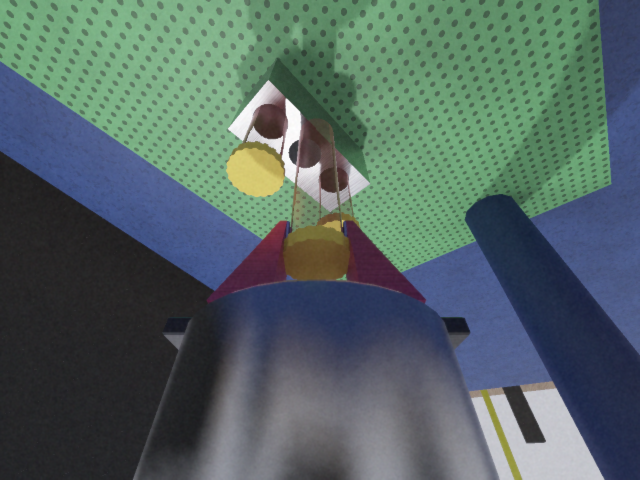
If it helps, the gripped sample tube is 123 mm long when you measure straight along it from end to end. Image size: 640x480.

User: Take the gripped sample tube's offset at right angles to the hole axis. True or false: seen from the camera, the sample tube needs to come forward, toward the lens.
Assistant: False
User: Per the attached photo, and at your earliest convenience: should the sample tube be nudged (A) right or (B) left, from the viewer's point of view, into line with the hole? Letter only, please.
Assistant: B
